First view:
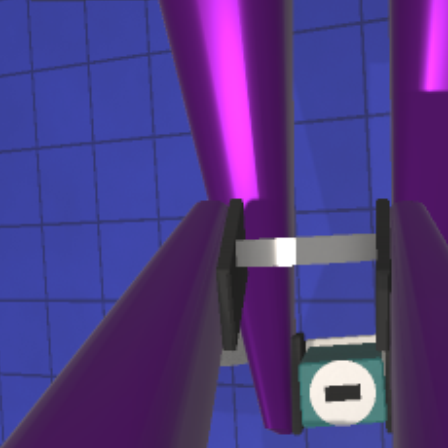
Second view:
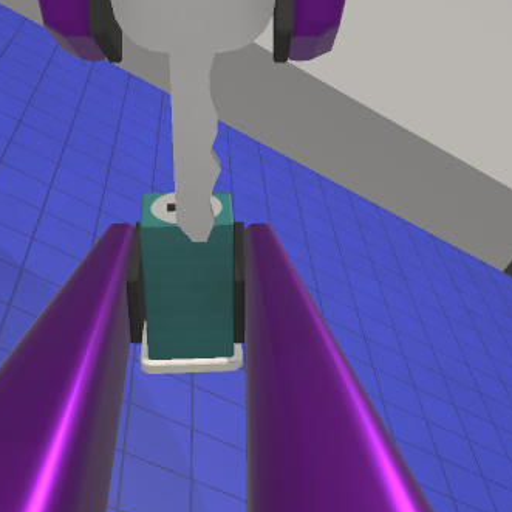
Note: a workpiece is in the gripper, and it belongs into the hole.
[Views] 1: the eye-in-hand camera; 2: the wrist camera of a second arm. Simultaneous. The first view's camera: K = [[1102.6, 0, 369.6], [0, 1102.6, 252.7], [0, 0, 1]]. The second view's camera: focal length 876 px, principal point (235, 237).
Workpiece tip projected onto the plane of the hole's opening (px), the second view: (201, 295)
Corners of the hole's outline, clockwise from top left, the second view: (167, 203), (205, 202), (205, 210), (167, 211)
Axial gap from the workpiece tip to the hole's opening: 10 mm
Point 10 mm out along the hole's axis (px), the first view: (341, 401)
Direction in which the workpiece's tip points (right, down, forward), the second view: [0.00, 0.87, 0.49]
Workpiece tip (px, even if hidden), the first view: (319, 245)
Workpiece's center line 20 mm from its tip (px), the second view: (196, 102)
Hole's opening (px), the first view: (342, 393)
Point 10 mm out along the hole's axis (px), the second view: (184, 154)
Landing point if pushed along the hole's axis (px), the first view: (321, 244)

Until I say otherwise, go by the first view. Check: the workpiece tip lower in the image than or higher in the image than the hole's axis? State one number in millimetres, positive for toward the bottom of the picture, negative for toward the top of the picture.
-28
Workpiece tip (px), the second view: (199, 237)
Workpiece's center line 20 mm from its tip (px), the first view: (313, 247)
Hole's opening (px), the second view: (186, 207)
